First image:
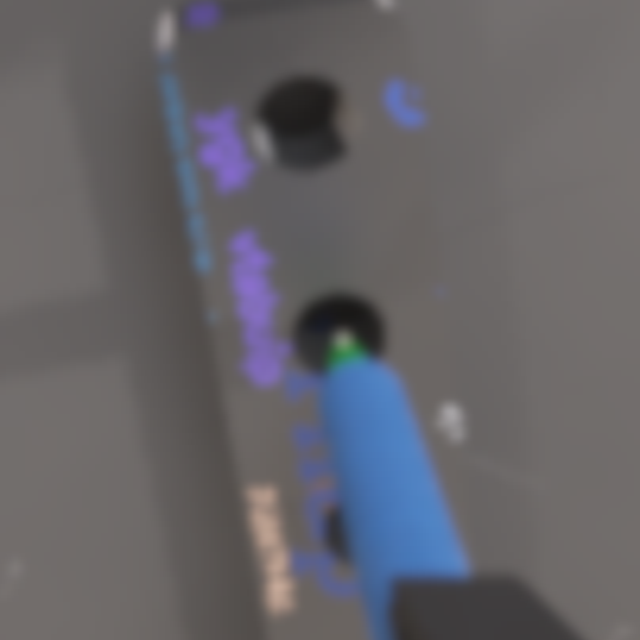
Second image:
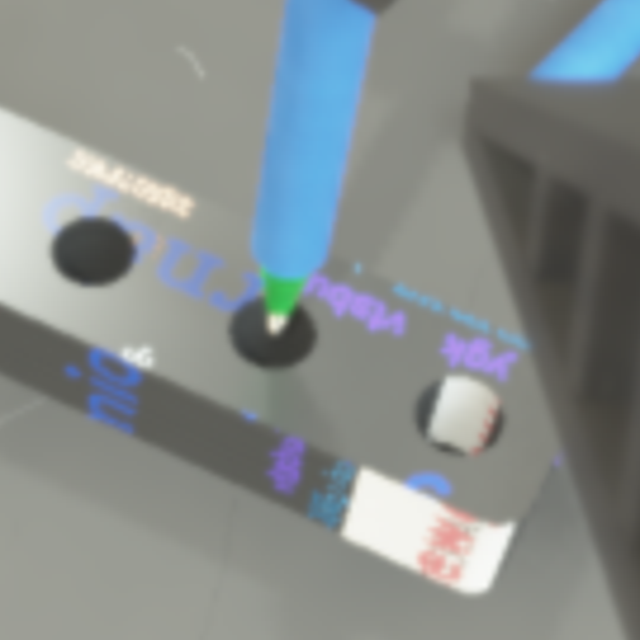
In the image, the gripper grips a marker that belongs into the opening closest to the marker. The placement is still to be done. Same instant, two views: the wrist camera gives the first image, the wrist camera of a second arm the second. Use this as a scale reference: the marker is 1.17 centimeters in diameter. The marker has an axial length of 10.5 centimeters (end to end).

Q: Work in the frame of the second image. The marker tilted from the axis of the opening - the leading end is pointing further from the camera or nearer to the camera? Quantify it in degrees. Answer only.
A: 0°
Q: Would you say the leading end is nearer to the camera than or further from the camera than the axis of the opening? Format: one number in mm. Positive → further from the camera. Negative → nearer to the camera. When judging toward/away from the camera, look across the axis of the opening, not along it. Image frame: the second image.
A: -0.1
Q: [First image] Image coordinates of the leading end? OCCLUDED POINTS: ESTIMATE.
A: [340, 338]
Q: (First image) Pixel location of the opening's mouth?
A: [339, 337]
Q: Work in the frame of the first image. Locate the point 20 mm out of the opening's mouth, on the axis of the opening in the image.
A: [355, 389]
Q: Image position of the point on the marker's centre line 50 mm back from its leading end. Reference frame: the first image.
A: [386, 490]
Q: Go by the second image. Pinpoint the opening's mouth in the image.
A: [272, 332]
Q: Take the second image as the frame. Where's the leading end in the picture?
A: [275, 328]
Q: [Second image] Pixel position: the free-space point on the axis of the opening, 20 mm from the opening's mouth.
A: [284, 262]
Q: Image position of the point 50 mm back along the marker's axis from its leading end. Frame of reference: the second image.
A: [307, 137]
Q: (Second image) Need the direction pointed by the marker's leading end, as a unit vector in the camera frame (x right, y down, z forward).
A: [-0.02, 0.45, 0.89]
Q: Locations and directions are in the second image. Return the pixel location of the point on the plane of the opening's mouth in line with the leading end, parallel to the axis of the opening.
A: [274, 333]
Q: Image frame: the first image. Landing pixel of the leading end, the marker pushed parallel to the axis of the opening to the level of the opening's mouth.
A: [339, 335]
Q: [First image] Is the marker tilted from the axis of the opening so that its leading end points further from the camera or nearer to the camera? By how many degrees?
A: 0°
